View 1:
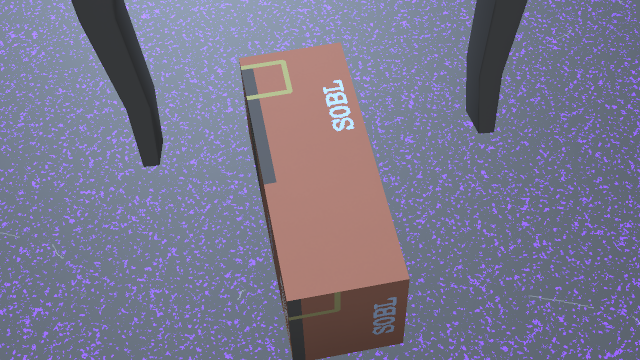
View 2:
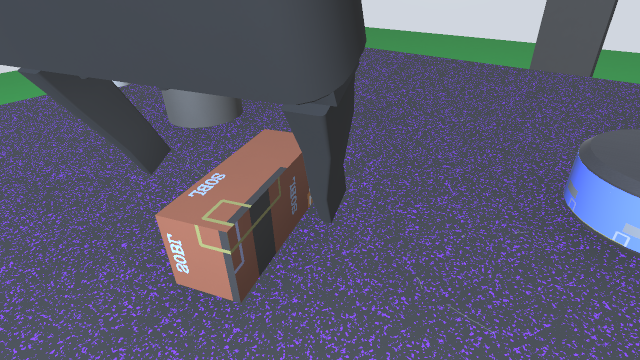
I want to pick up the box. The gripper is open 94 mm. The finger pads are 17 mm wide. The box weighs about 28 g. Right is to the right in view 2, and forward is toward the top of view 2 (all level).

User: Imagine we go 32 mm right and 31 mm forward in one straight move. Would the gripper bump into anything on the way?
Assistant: No.
